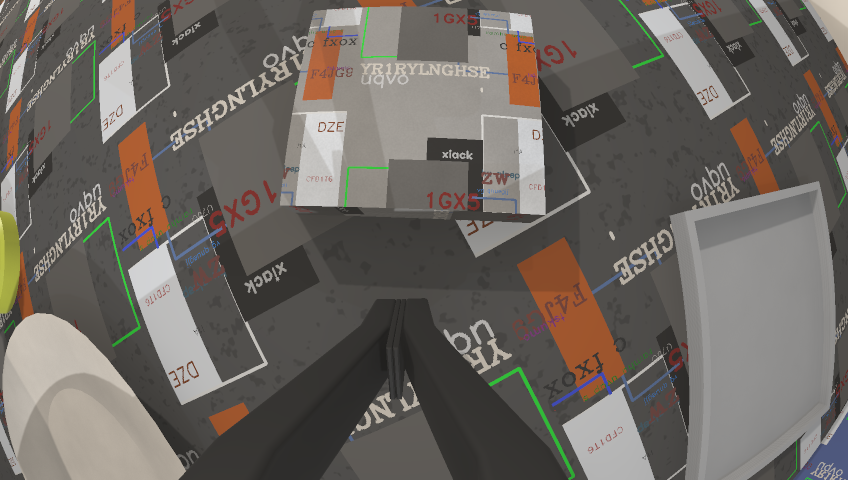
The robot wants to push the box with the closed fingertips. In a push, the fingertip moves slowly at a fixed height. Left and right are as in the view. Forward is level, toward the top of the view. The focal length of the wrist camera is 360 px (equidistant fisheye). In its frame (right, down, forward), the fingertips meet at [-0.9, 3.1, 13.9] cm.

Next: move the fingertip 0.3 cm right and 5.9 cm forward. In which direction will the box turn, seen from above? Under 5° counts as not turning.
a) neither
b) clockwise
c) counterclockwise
a

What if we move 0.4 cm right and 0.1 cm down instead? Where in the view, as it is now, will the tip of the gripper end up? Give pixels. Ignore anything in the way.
[411, 319]

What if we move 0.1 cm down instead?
[403, 319]

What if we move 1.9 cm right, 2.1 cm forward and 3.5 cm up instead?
[459, 263]

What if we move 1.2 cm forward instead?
[401, 288]
